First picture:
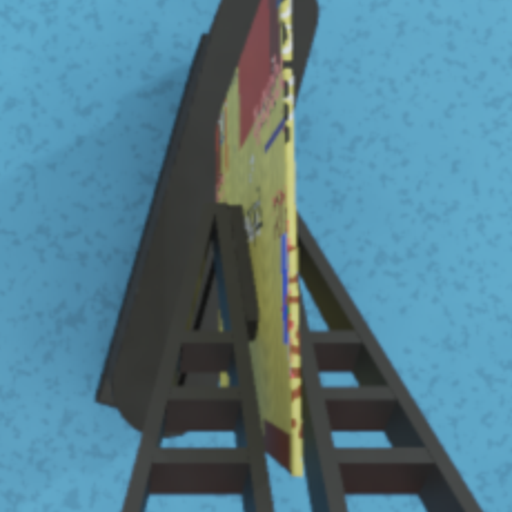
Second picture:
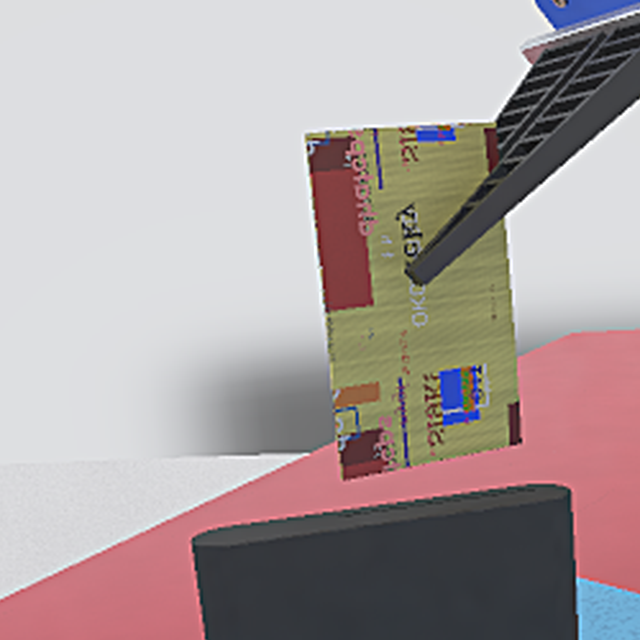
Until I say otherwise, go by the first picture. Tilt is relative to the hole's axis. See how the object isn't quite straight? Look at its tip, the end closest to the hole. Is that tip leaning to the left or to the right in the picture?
Right
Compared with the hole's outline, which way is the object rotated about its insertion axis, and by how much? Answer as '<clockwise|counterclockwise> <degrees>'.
counterclockwise 16
